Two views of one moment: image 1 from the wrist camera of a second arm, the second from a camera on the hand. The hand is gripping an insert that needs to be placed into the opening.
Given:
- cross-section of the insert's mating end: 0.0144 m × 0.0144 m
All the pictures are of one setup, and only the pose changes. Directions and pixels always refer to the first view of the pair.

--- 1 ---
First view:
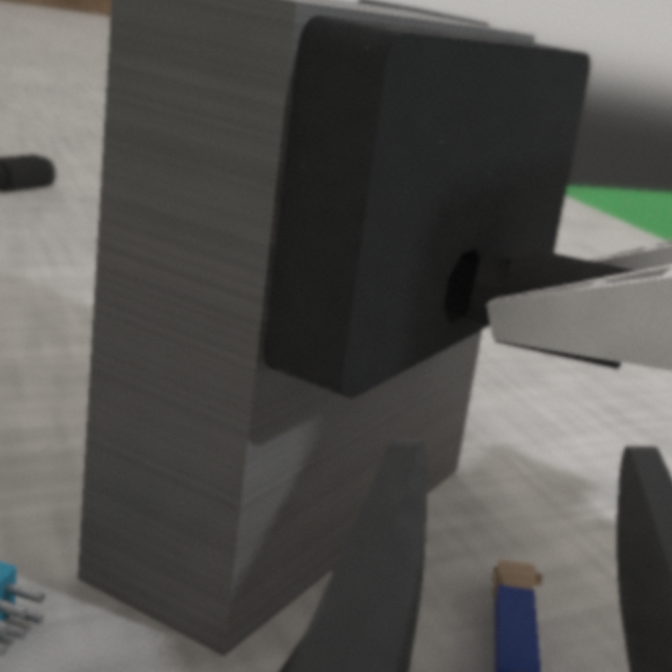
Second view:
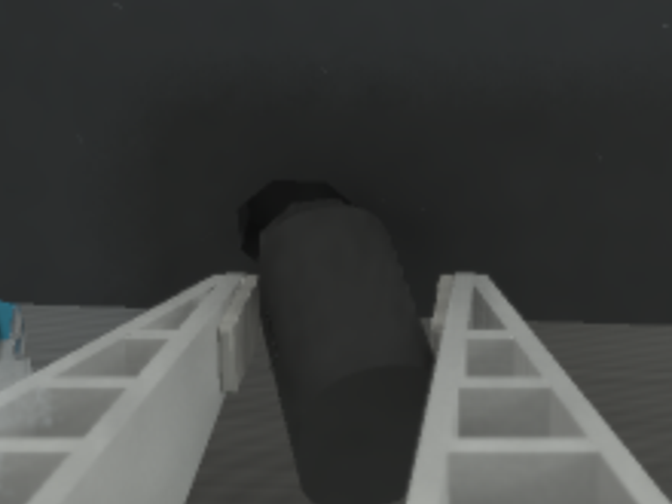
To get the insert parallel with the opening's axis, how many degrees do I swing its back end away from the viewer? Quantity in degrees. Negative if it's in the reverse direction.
-18
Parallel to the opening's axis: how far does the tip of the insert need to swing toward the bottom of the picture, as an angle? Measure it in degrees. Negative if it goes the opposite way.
-5
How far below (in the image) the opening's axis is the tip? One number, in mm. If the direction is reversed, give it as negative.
-1
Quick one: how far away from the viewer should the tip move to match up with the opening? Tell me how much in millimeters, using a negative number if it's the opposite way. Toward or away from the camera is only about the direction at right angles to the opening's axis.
-2
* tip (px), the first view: [476, 286]
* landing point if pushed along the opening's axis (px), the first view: [467, 284]

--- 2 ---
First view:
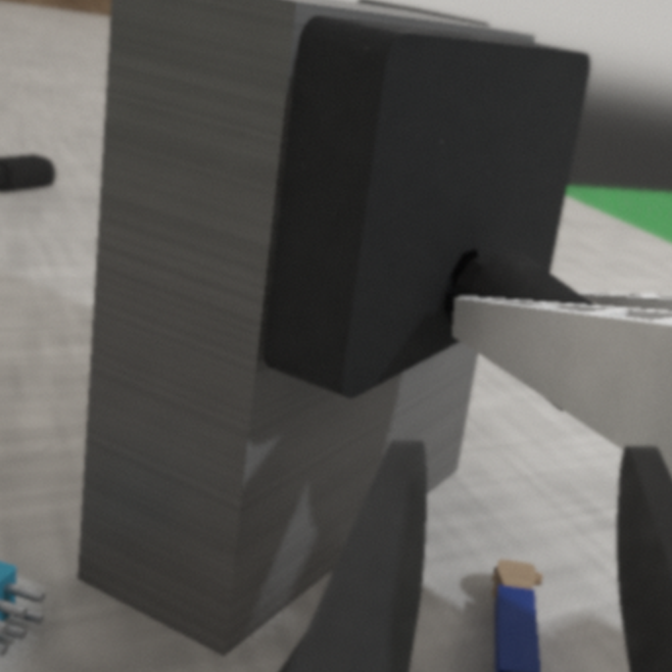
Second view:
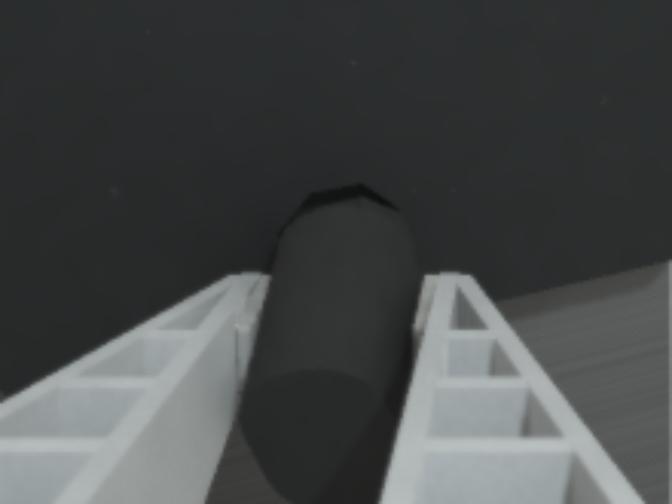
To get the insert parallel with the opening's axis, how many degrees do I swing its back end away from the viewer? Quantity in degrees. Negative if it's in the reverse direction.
18
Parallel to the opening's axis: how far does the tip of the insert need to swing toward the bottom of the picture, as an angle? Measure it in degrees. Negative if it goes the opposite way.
16
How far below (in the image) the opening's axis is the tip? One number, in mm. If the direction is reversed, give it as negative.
-2
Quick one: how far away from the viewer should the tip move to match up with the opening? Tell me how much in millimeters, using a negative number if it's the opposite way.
-1
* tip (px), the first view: [479, 282]
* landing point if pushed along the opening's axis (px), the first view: [467, 278]

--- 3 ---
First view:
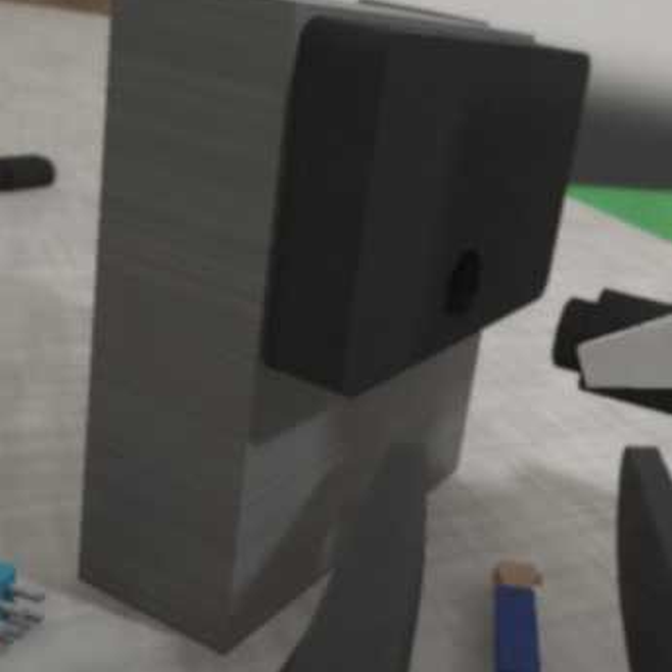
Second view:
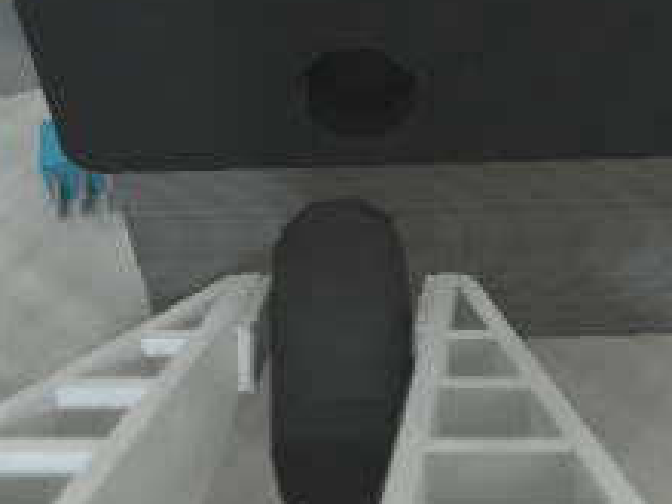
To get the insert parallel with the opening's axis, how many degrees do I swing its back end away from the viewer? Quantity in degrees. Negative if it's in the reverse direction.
-7
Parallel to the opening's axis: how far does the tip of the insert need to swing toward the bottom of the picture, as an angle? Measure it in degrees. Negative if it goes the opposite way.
-3
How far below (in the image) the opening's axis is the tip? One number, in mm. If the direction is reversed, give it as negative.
3
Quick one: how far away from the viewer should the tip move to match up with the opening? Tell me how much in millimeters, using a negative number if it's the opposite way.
0
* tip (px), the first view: [561, 330]
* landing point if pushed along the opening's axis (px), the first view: [460, 298]

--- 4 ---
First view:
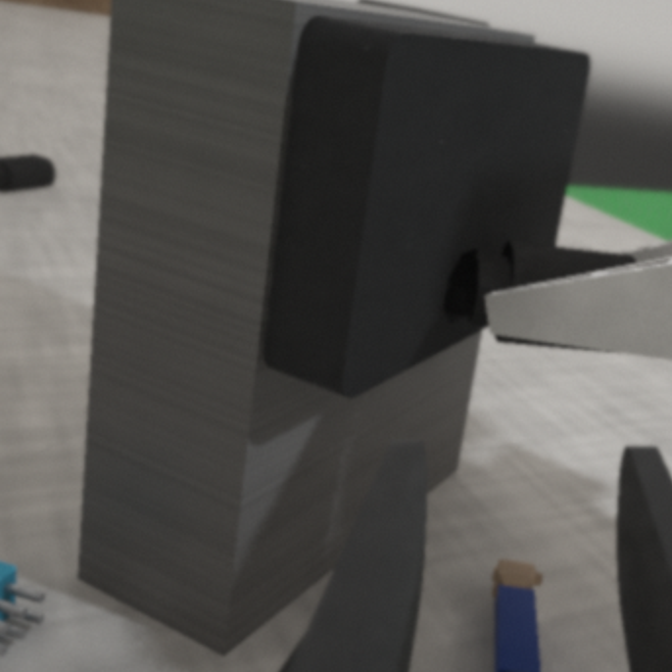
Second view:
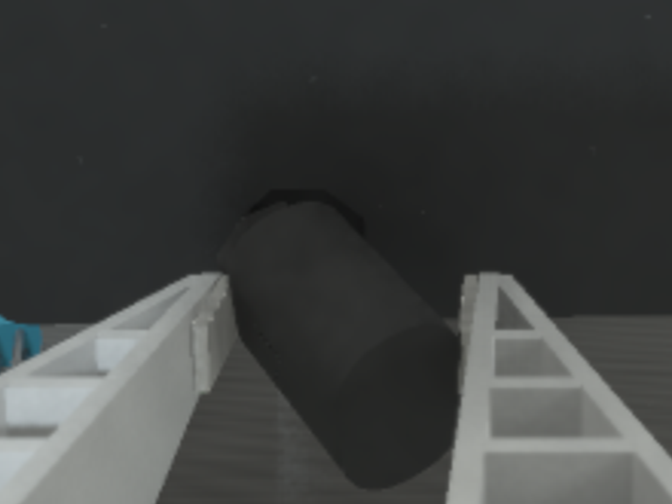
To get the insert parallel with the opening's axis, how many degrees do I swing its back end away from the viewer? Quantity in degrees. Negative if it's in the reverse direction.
-33
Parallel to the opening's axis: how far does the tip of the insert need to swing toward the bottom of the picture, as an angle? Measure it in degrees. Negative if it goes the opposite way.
-11
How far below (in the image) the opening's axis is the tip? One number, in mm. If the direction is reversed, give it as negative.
0
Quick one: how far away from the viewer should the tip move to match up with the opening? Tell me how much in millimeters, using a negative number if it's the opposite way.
4
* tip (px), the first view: [472, 288]
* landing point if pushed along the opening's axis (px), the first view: [456, 283]

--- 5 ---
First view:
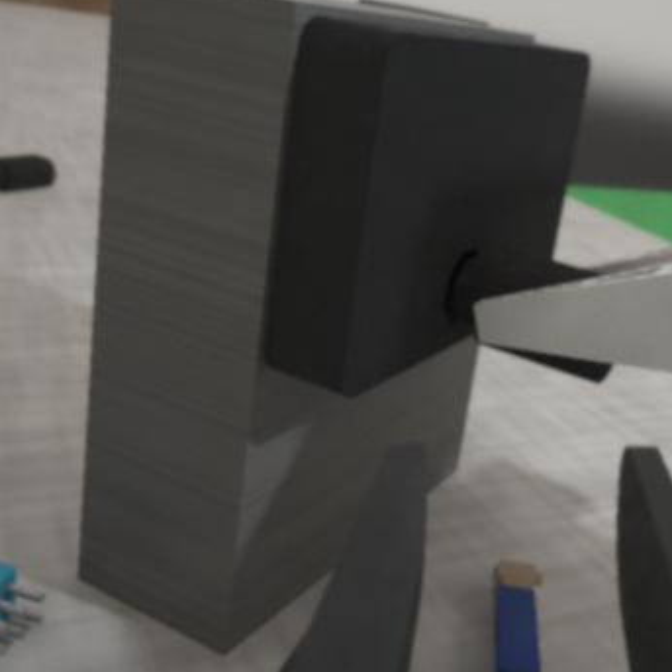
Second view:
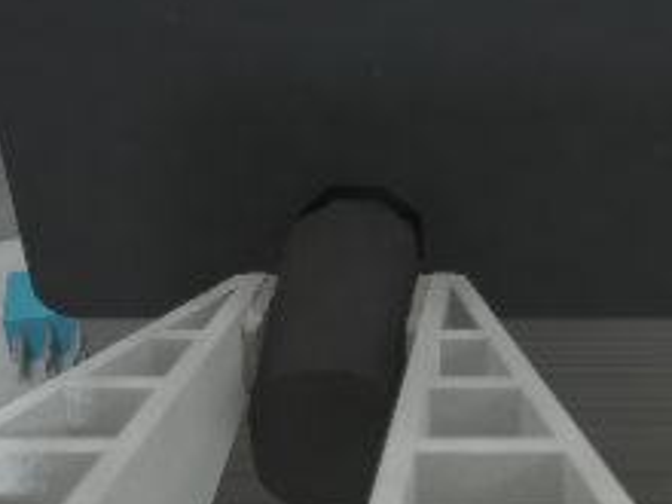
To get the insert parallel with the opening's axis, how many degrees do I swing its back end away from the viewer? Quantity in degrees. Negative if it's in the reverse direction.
0
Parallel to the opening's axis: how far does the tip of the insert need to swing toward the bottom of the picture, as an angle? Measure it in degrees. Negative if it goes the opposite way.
0
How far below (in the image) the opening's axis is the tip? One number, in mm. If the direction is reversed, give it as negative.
0
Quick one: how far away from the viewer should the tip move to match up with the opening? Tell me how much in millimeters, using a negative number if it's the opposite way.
0
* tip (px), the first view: [467, 287]
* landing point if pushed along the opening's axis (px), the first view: [463, 286]

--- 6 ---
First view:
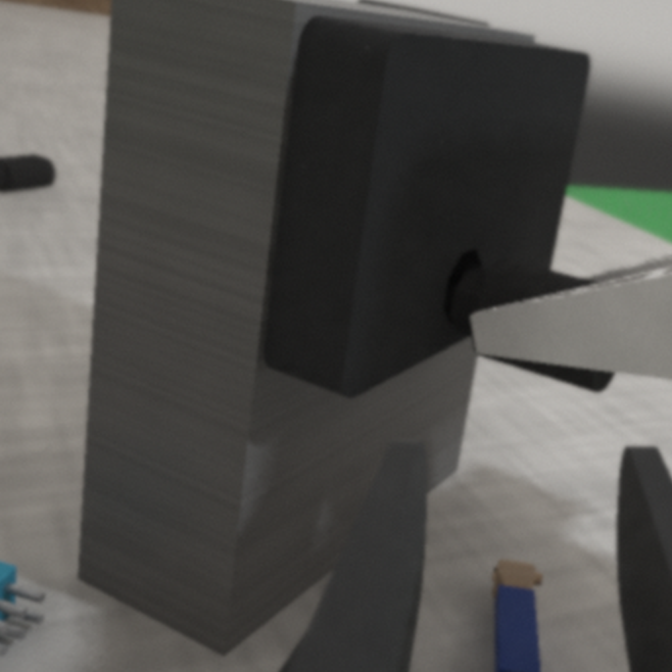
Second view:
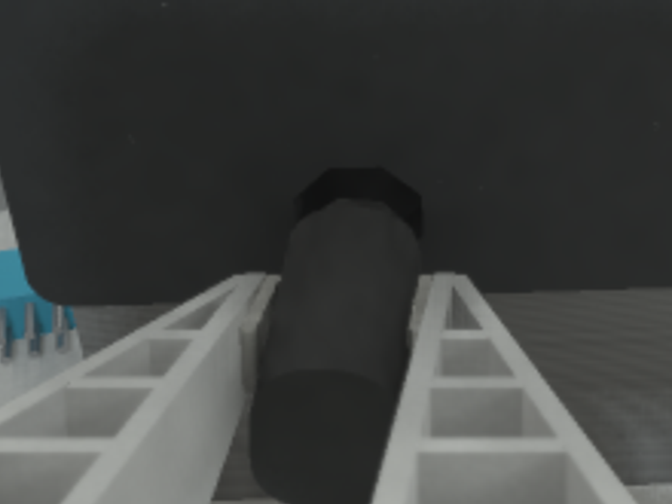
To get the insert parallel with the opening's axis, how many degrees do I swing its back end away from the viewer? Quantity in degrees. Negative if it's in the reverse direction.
3
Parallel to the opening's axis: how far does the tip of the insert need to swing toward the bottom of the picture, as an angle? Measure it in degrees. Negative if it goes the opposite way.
-1
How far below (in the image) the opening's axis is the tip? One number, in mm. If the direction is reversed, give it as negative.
3
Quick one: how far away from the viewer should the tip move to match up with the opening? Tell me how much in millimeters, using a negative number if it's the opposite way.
-1
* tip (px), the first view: [467, 299]
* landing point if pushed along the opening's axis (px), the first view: [461, 297]
